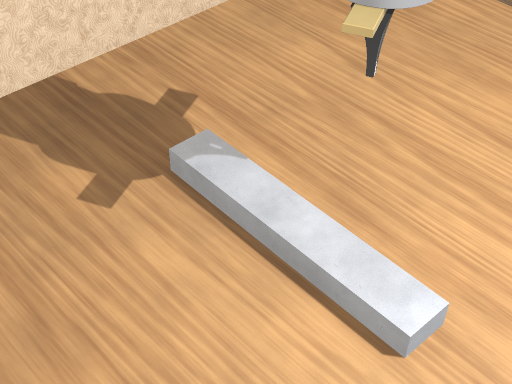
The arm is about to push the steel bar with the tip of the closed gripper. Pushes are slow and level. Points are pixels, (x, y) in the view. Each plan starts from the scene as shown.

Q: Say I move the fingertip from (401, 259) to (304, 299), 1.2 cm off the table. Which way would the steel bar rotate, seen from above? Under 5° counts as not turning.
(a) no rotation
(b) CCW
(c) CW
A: c

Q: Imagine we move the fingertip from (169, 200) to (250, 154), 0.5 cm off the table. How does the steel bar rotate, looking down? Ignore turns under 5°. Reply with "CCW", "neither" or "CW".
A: CW

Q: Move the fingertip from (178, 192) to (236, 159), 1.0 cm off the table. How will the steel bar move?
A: It slides, and turns clockwise by about 20° (seen from above).

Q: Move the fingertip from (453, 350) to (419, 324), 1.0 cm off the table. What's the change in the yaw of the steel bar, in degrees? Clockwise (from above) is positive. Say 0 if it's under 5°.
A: 0

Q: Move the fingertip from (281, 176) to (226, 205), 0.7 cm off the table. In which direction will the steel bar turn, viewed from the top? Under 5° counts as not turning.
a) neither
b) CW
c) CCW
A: c

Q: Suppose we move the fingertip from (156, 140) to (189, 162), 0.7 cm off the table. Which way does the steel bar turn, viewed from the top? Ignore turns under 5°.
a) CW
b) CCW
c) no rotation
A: c
